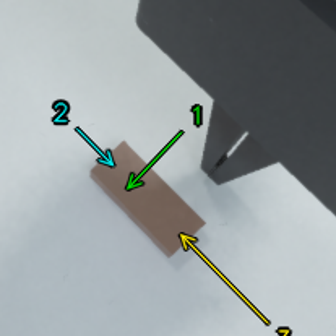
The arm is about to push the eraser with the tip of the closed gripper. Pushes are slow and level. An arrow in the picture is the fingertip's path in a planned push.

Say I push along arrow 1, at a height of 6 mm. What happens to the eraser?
It slides, and turns counterclockwise by about 25° (seen from above).
